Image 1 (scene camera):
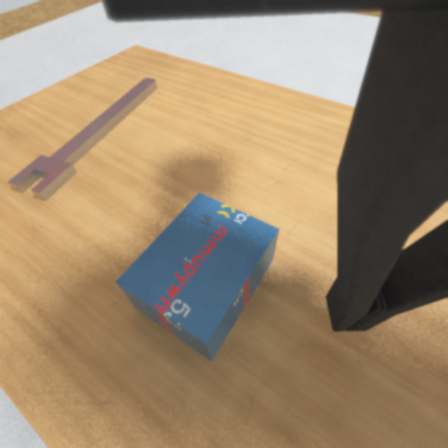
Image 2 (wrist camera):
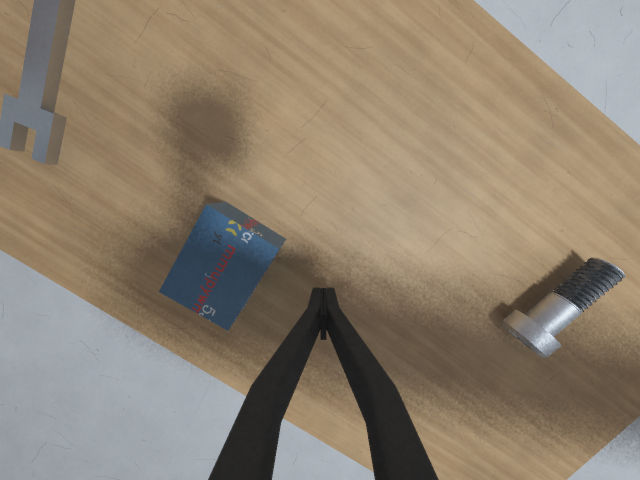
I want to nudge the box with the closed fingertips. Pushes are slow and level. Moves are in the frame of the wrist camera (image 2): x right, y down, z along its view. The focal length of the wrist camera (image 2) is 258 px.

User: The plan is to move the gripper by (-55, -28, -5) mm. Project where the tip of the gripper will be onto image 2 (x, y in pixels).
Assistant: (239, 257)

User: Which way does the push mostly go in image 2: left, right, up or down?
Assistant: left

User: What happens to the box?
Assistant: It slides, and turns counterclockwise by about 25° (seen from above).
